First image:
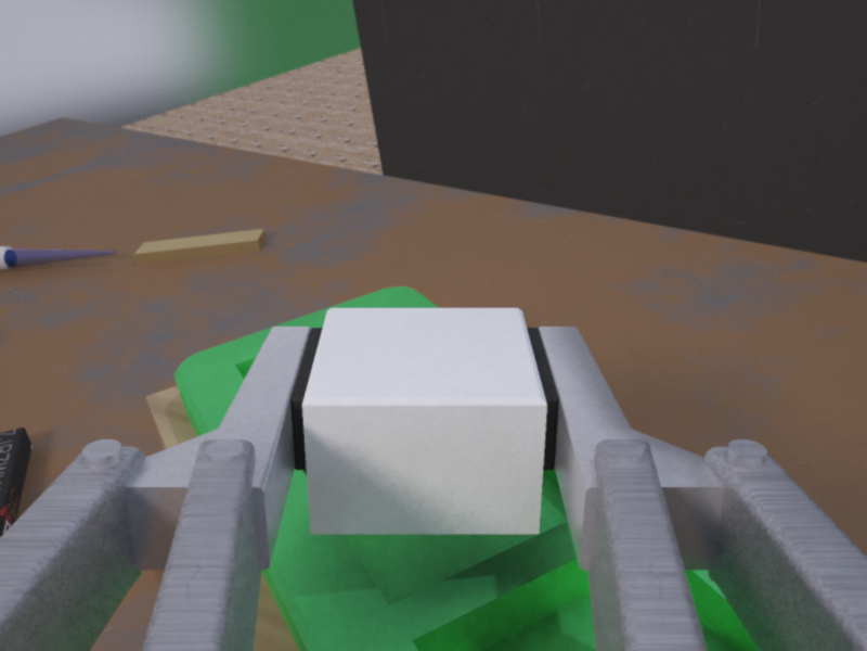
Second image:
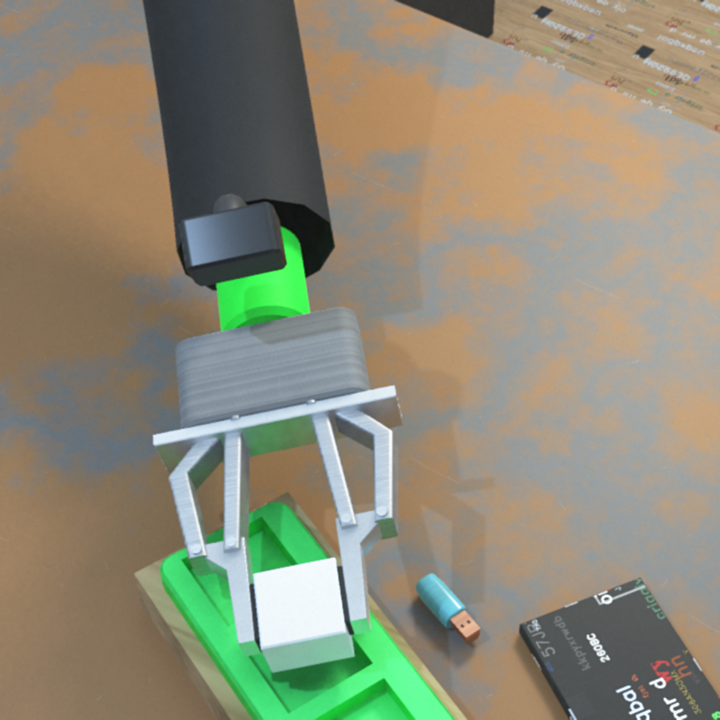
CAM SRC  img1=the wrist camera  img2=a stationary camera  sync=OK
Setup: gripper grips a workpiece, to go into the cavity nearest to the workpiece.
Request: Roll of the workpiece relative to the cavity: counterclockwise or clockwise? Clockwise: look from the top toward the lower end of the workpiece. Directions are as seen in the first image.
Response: Clockwise
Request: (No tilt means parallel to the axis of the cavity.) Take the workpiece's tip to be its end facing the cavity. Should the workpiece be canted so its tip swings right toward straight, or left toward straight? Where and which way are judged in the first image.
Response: Right
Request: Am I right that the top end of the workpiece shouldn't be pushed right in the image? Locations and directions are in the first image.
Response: Yes
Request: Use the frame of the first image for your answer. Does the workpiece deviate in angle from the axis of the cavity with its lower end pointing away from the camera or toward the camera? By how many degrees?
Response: 4 degrees toward
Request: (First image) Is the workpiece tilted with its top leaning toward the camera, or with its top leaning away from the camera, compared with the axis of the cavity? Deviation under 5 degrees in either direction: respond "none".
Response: none
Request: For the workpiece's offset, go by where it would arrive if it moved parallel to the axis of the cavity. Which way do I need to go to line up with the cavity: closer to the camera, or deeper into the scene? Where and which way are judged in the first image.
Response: Deeper into the scene.
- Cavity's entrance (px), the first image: (446, 483)
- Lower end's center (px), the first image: (424, 474)
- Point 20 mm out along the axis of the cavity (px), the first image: (430, 389)
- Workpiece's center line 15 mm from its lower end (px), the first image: (424, 395)
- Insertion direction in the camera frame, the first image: [0.14, 0.88, 0.46]
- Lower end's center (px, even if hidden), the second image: (309, 627)
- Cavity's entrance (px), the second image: (304, 651)
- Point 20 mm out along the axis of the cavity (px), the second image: (302, 625)
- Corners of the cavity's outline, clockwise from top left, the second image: (237, 640), (320, 593), (373, 663), (288, 713)
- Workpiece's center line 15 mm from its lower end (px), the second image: (302, 611)
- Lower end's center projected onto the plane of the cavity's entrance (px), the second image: (310, 637)
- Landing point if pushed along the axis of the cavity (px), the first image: (430, 509)
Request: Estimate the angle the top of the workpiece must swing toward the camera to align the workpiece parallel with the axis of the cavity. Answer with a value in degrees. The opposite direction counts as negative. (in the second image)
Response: -5
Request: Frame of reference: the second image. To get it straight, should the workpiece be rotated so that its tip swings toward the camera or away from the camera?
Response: Toward the camera
